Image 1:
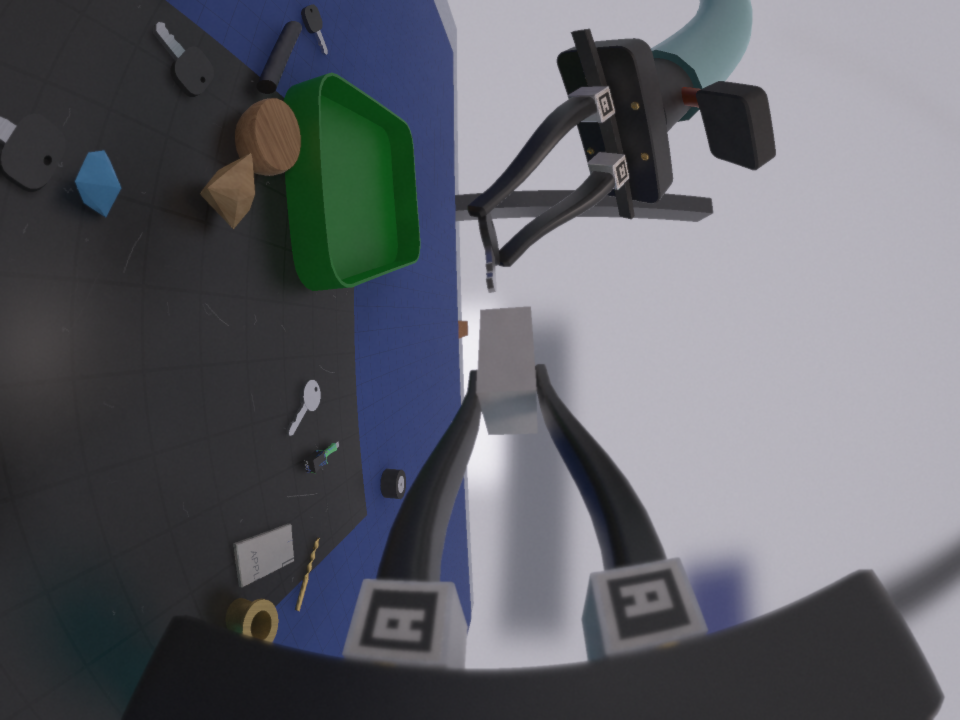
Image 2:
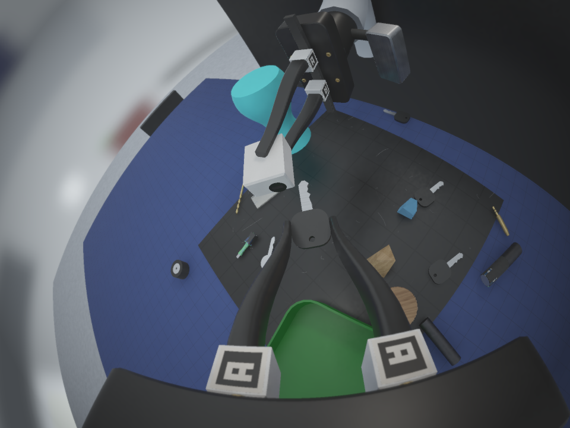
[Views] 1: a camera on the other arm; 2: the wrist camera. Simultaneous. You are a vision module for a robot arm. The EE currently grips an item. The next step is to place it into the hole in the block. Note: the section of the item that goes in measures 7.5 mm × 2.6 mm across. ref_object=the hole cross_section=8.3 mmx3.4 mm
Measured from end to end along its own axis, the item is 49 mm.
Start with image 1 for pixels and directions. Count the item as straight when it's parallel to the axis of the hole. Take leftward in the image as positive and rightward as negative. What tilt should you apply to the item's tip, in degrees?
2.5°
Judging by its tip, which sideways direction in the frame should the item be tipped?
Left
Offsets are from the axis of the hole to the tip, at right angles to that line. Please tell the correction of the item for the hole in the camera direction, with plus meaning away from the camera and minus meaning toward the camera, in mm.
+20 mm
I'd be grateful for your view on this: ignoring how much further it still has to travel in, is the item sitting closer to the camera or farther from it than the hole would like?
closer
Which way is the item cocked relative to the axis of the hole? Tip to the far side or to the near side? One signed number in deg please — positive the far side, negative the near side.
1.4
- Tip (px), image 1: (491, 290)
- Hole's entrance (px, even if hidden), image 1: (499, 325)
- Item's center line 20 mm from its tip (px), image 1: (490, 257)
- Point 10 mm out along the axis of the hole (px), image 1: (499, 308)
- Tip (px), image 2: (303, 181)
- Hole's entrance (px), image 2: (277, 187)
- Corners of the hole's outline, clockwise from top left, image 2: (271, 187), (281, 185), (283, 187), (273, 189)
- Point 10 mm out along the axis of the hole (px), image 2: (278, 199)
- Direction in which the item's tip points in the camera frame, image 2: [-0.10, -0.91, 0.39]
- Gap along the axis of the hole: 0 mm
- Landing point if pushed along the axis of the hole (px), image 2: (303, 181)
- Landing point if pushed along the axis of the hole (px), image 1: (491, 290)
